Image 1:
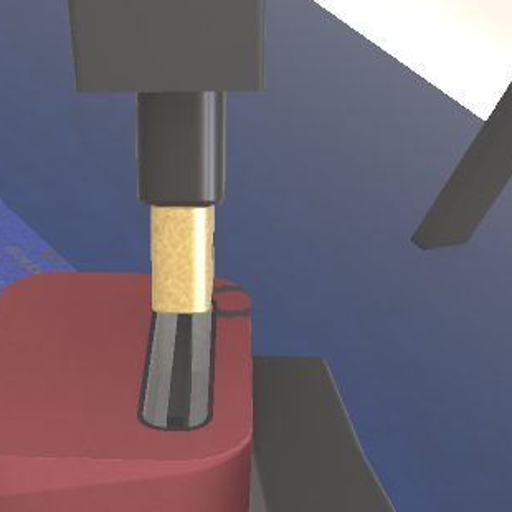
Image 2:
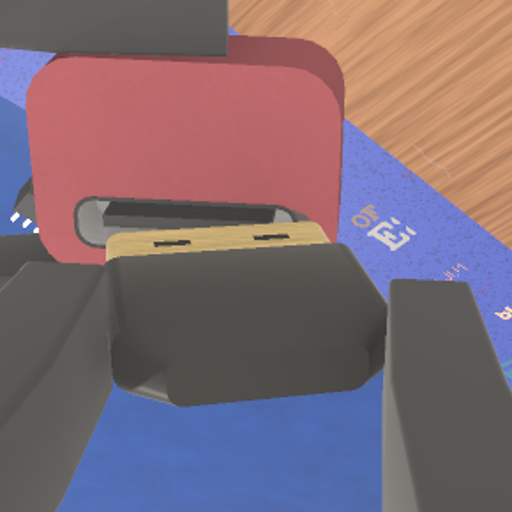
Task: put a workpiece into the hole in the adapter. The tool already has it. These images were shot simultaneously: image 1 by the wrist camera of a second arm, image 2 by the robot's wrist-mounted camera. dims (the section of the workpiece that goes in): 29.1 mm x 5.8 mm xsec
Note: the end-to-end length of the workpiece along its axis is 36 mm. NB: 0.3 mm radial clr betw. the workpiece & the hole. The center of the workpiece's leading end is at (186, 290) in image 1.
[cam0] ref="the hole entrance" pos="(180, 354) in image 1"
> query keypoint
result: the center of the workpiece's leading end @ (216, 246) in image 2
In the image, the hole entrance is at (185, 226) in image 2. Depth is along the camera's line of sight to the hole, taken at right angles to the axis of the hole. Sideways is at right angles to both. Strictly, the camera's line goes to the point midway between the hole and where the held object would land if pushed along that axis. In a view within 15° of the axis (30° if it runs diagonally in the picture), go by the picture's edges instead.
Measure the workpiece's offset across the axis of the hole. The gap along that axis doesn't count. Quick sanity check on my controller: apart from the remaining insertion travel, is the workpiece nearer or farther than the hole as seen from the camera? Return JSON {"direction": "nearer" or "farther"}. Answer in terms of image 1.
{"direction": "farther"}
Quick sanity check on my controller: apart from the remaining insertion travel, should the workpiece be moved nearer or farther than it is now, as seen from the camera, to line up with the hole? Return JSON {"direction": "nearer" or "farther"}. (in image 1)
{"direction": "nearer"}
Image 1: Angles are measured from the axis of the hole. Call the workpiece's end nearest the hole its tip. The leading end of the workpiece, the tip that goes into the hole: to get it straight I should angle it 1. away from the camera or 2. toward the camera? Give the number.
1
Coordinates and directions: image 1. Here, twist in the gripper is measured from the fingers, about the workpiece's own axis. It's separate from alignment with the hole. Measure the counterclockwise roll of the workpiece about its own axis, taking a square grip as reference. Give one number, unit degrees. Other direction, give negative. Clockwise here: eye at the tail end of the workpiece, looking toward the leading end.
0.1
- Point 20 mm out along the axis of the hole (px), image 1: (180, 180)
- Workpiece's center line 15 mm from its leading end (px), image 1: (185, 152)
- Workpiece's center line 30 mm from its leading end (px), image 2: (258, 348)
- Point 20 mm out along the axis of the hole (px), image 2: (160, 288)
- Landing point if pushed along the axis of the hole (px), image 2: (221, 231)
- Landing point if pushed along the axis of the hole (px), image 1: (186, 333)
